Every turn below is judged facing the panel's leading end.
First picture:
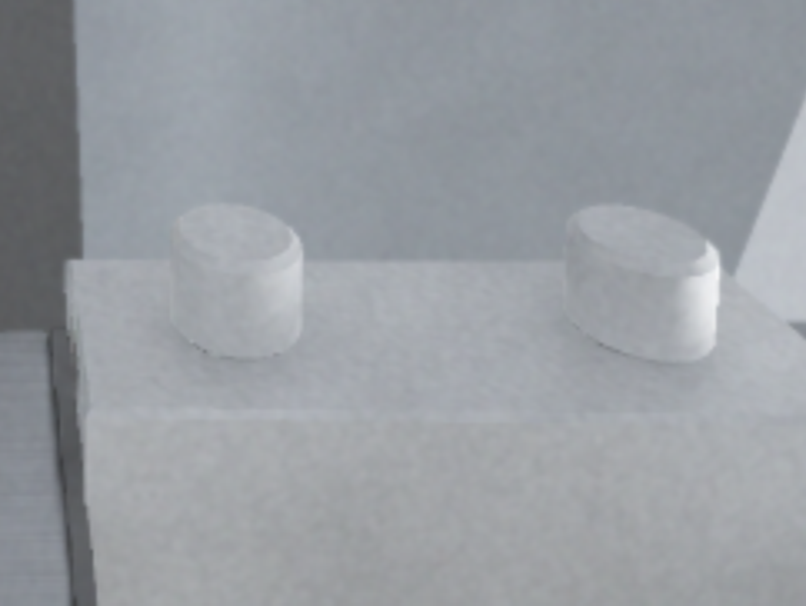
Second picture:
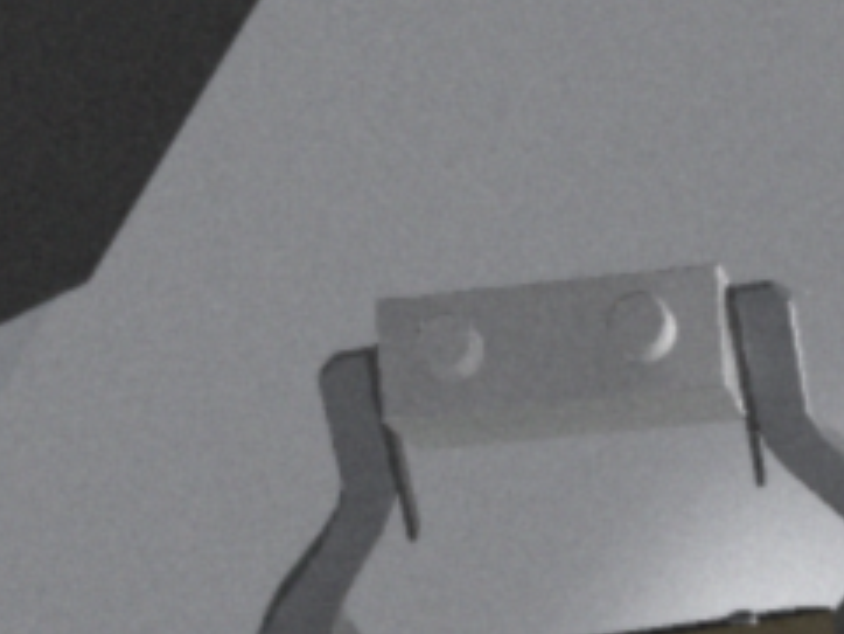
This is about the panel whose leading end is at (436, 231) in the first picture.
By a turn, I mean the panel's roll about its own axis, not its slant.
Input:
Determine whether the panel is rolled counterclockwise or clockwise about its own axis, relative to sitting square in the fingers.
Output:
Clockwise
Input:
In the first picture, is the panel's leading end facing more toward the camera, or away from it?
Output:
Toward
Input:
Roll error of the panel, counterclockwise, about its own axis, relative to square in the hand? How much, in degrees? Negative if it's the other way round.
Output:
-4
